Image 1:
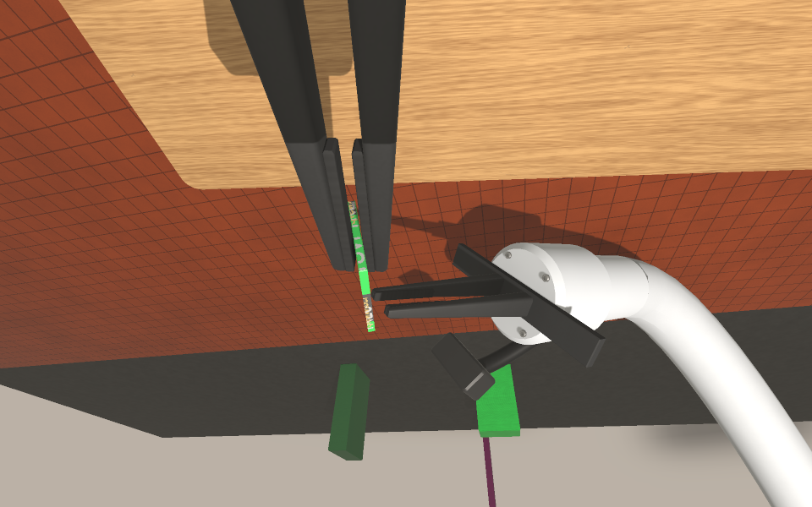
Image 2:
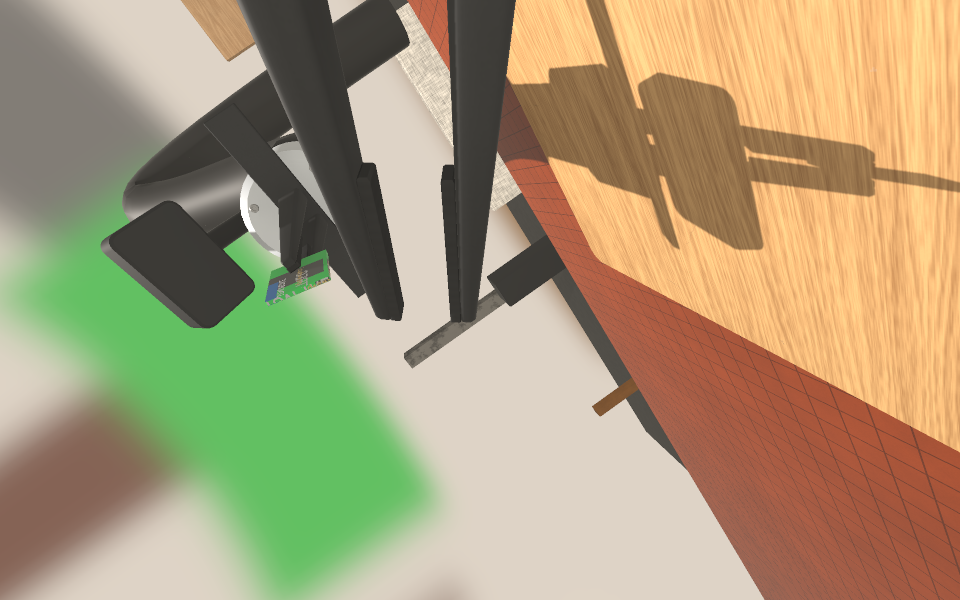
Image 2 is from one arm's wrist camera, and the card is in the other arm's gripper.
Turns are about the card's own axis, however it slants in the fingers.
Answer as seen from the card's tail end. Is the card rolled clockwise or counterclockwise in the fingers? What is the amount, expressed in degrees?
14° counterclockwise
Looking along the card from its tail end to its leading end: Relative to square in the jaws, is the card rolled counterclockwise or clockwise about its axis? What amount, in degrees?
14° counterclockwise
